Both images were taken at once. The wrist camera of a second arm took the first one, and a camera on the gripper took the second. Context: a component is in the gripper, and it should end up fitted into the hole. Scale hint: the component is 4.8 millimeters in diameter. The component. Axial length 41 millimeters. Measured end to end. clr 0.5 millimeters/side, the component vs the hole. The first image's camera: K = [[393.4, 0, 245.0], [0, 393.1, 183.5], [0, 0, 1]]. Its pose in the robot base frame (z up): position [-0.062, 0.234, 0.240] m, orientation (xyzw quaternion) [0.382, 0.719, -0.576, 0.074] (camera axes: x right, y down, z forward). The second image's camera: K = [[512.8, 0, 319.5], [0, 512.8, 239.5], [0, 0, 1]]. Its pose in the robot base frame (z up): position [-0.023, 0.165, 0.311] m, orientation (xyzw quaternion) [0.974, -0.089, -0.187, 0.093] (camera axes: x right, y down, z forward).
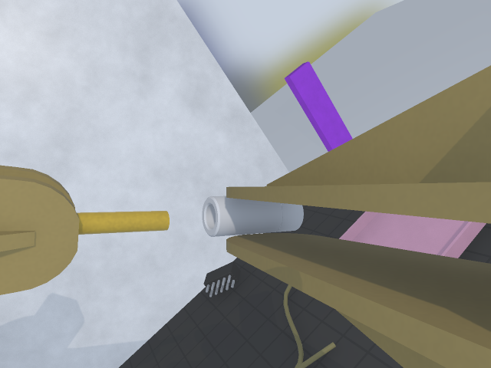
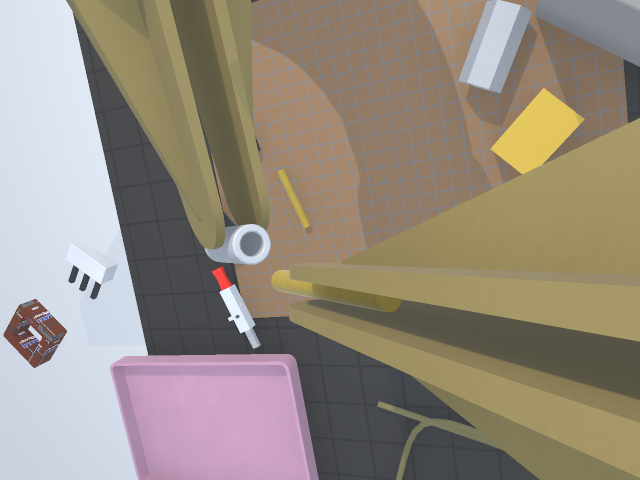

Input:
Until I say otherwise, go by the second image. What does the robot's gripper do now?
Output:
Shift the component 7.8 mm up in the image and 4.5 mm towards the camera. Then push it straight in.
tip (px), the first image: [166, 220]
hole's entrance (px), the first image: [209, 216]
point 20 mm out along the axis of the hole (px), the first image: [121, 220]
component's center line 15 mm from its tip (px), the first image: [101, 222]
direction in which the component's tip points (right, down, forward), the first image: [0.86, 0.01, 0.51]
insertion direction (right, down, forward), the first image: [0.86, 0.00, 0.51]
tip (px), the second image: [281, 280]
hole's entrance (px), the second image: [252, 244]
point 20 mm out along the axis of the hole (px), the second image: [289, 243]
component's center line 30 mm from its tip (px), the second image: [351, 291]
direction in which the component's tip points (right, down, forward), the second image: [-0.46, 0.01, 0.89]
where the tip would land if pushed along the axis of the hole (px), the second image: [268, 278]
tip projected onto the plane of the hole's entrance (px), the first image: [194, 219]
